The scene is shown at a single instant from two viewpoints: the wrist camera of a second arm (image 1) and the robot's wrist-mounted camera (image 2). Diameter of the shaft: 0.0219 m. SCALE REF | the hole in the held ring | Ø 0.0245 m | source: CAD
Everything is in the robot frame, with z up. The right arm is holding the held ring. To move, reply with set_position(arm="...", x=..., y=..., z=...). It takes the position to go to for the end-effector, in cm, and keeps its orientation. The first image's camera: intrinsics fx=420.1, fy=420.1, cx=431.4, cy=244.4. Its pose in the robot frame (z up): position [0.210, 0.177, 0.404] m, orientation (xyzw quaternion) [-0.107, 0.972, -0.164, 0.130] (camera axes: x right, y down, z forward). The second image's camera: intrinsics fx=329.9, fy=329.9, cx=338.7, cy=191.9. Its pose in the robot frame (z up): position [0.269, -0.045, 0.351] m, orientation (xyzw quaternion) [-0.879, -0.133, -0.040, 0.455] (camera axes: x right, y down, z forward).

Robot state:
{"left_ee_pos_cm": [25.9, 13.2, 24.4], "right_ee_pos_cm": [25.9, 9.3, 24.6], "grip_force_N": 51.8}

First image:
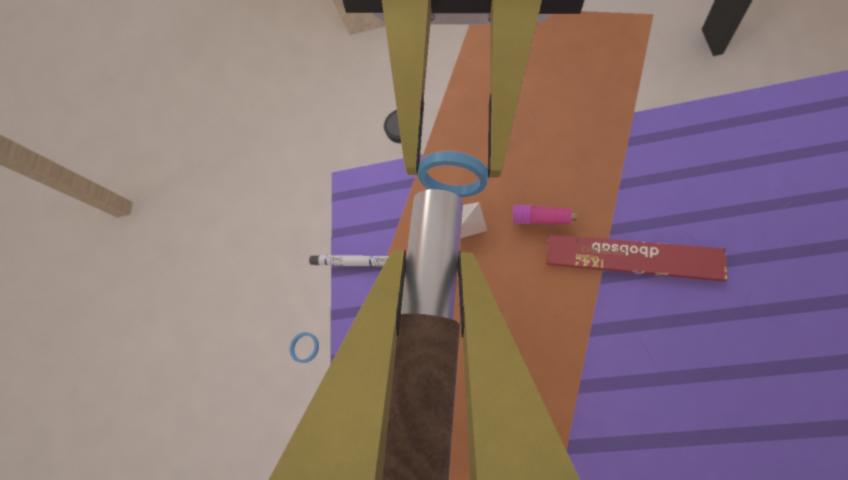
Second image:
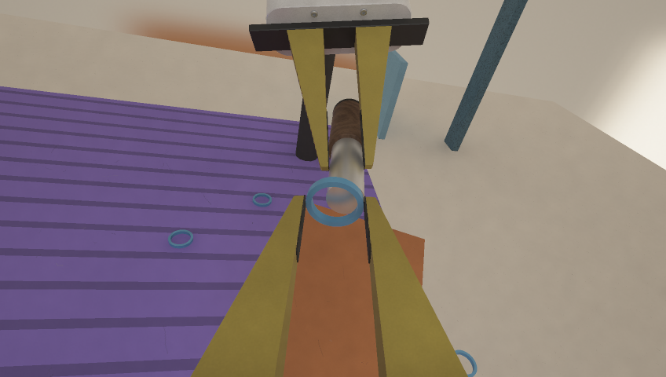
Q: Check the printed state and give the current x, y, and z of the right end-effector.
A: [25.9, 9.3, 24.6]

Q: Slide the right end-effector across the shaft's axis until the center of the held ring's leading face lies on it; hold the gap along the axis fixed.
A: set_position(arm="right", x=26.5, y=9.4, z=24.2)
